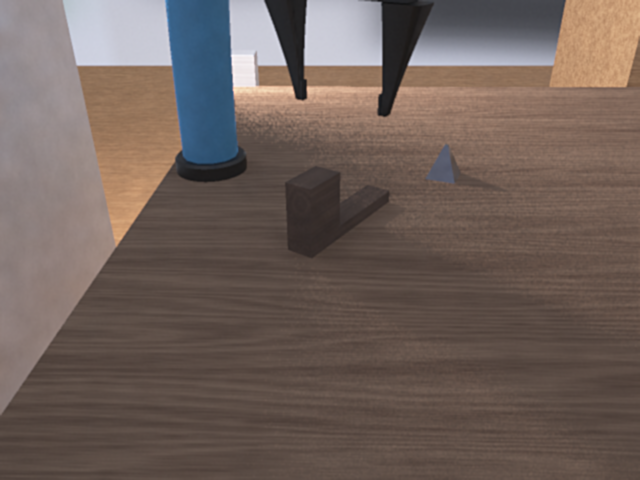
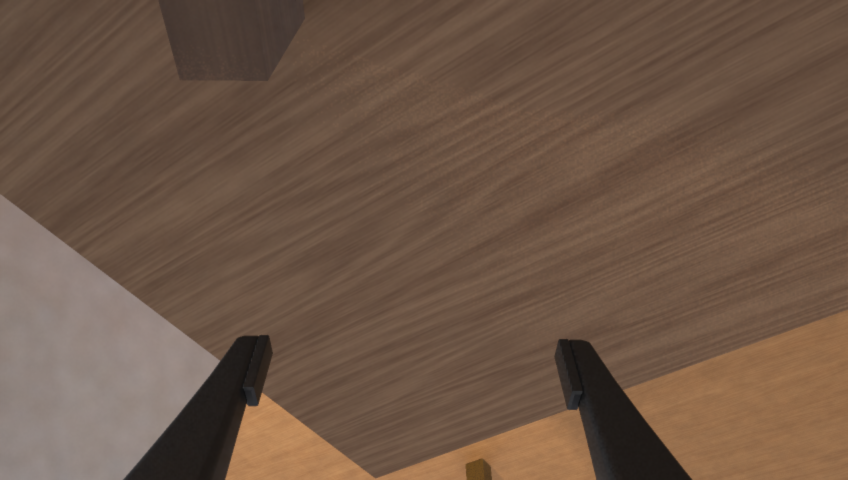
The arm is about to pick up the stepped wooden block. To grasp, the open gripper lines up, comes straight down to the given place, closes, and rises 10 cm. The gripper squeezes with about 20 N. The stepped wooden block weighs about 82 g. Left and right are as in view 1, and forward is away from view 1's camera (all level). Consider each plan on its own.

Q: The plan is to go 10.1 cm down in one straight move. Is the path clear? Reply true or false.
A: true

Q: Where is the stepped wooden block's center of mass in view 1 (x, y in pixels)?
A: (326, 211)

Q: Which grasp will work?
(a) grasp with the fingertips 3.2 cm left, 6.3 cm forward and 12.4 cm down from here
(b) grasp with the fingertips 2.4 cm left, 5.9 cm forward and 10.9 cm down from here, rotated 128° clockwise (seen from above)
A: (a)

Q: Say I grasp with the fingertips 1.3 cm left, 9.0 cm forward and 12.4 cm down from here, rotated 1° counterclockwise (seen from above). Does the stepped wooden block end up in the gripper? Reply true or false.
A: true

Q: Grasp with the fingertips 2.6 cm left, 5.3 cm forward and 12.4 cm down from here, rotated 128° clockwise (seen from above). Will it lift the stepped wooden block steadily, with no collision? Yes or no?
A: No

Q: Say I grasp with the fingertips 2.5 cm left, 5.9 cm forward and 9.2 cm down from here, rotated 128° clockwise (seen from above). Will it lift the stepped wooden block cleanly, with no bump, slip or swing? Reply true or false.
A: false

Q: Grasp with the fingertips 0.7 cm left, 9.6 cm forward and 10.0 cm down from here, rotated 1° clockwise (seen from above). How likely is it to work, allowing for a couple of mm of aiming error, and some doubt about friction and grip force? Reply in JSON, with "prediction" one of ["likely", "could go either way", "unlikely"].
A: {"prediction": "likely"}

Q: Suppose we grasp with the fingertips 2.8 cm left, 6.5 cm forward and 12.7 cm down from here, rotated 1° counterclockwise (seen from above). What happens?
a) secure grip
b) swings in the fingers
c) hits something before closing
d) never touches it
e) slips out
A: a

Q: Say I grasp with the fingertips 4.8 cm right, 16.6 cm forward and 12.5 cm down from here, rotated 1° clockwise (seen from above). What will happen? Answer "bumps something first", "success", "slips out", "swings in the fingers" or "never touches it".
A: never touches it

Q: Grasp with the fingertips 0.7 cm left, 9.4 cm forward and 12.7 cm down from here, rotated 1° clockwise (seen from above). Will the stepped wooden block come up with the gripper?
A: Yes.

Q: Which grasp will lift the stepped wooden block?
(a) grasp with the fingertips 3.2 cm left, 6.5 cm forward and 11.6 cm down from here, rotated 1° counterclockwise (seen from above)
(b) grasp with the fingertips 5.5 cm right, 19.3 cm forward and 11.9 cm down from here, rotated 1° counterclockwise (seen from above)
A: (a)
